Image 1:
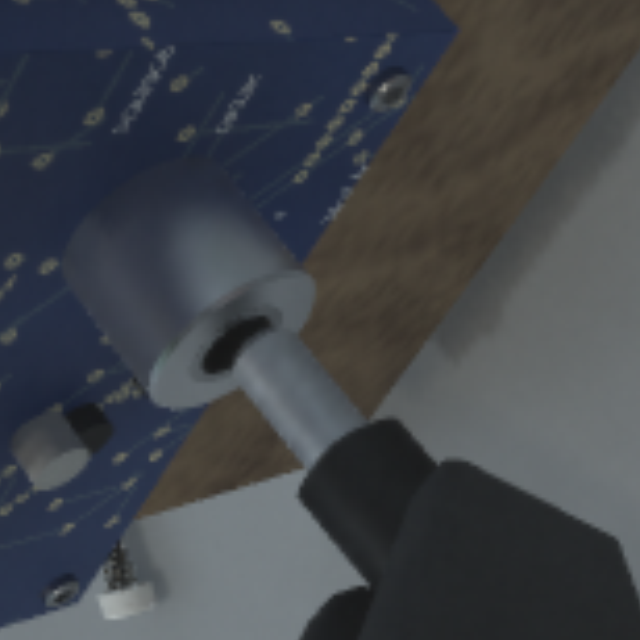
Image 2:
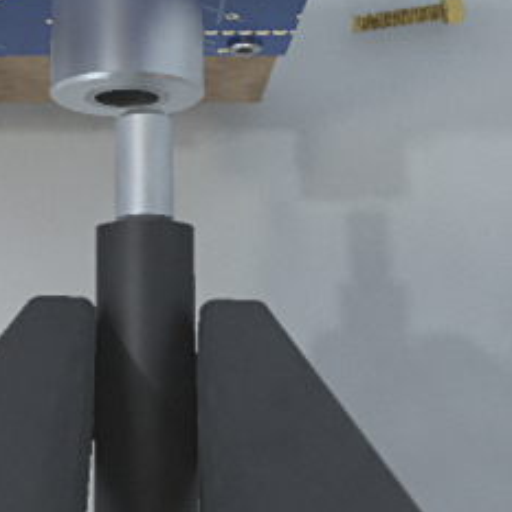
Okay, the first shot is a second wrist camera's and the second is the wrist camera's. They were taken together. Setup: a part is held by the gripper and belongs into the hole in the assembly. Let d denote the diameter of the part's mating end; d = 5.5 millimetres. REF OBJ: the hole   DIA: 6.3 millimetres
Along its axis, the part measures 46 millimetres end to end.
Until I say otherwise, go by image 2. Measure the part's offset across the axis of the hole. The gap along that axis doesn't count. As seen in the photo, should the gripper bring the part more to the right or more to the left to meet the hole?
It should bring it more to the left.

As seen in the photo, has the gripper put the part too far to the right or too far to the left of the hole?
It has put it too far to the right.
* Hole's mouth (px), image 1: [236, 344]
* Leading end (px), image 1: [257, 345]
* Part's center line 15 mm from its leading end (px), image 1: [385, 503]
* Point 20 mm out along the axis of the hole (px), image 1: [407, 554]
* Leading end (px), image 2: [144, 112]
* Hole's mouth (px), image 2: [127, 97]
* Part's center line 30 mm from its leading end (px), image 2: [146, 446]
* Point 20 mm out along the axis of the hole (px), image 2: [126, 310]
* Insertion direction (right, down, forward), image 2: [0.00, -0.95, 0.32]
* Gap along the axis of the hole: 2 mm
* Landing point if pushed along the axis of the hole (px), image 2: [144, 97]
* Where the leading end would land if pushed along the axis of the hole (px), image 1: [244, 330]
